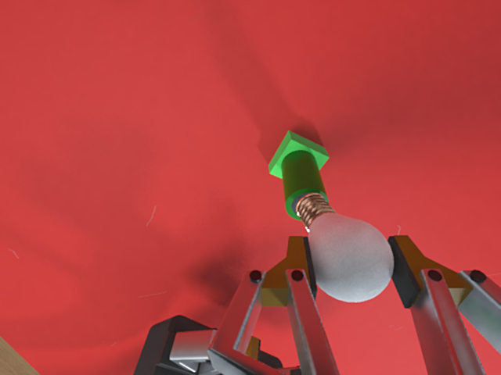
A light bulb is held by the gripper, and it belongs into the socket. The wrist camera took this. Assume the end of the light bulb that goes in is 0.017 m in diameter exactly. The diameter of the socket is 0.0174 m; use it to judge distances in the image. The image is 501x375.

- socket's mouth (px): (306, 205)
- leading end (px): (309, 204)
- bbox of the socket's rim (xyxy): [291, 193, 322, 216]
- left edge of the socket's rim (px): (291, 208)
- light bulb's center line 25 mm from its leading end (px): (333, 237)
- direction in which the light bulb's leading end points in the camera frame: [-0.28, -0.57, 0.77]
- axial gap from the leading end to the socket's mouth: 4.6 mm
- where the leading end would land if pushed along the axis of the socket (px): (308, 199)
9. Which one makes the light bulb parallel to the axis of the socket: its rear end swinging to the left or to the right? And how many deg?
left, 17°
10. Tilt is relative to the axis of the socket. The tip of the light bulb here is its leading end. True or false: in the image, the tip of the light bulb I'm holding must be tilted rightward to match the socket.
True
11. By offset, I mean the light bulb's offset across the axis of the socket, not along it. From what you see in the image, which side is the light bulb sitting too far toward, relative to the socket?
The right
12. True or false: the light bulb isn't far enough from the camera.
True
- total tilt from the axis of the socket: 18°
